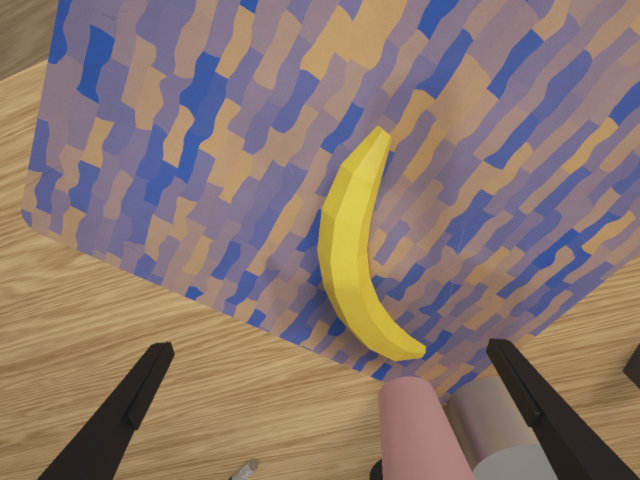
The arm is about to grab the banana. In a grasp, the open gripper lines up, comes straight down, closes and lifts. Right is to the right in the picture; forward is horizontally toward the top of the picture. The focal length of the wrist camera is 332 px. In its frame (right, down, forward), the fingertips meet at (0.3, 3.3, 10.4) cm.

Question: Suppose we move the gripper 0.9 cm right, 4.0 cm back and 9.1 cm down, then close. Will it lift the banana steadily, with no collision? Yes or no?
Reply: Yes

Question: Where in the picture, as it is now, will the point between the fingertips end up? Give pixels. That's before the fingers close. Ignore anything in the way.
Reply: (340, 279)

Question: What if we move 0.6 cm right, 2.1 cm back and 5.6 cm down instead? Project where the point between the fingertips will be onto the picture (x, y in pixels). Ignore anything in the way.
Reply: (339, 289)

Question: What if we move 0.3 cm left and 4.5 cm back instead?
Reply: (320, 432)

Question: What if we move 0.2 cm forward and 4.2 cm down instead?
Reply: (326, 265)

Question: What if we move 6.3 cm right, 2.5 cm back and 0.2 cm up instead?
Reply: (511, 403)

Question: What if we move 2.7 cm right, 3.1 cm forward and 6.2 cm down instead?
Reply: (390, 184)

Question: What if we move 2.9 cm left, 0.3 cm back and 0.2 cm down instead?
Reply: (240, 346)

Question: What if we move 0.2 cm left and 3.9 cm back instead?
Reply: (322, 423)

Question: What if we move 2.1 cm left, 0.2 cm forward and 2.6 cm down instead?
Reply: (271, 291)
